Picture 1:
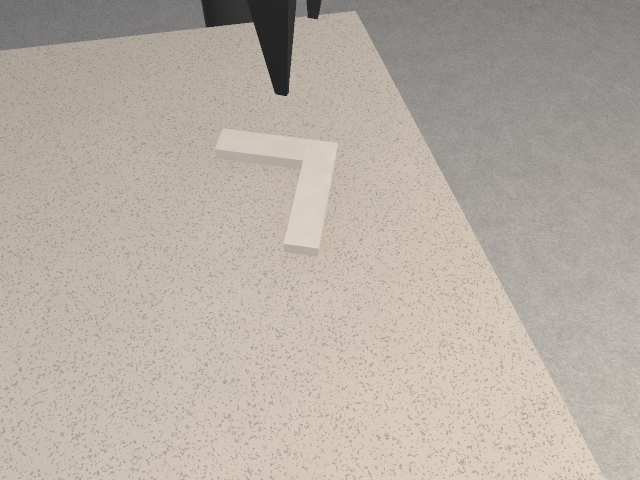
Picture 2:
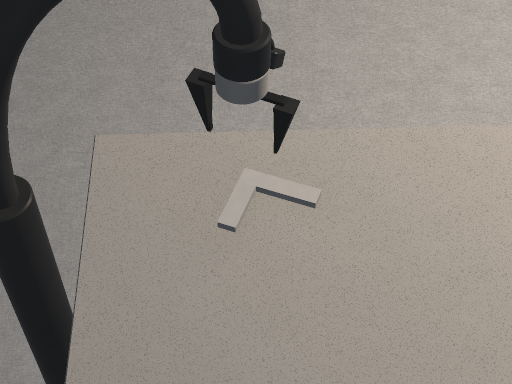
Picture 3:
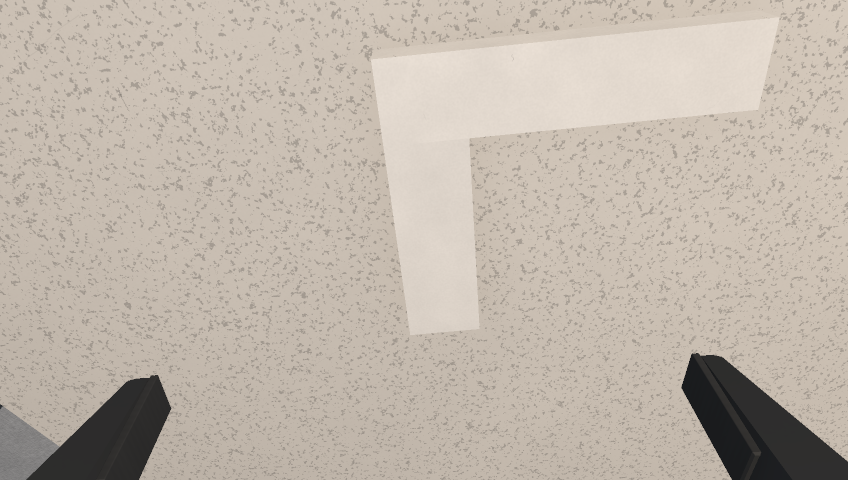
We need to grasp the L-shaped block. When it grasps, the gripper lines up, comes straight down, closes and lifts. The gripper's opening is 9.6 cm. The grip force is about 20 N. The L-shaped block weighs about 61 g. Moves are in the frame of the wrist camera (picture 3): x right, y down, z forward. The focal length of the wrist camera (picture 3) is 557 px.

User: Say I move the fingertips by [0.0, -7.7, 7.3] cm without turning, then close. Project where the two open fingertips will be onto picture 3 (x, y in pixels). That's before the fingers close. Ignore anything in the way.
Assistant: [274, 85] and [577, 74]

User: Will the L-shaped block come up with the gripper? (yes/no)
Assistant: no

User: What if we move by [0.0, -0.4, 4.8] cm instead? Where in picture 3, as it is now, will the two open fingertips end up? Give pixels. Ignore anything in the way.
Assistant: [247, 328] and [602, 314]

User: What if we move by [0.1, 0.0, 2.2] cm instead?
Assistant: [214, 364] and [643, 347]

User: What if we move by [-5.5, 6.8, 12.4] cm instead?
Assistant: [170, 476] and [406, 466]

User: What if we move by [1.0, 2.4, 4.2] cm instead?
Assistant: [279, 442] and [649, 426]

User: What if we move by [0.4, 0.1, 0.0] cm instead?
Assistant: [186, 395] and [706, 374]

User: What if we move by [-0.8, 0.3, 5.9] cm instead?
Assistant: [231, 347] and [562, 334]

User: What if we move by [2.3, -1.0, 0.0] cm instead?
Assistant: [290, 338] and [809, 317]
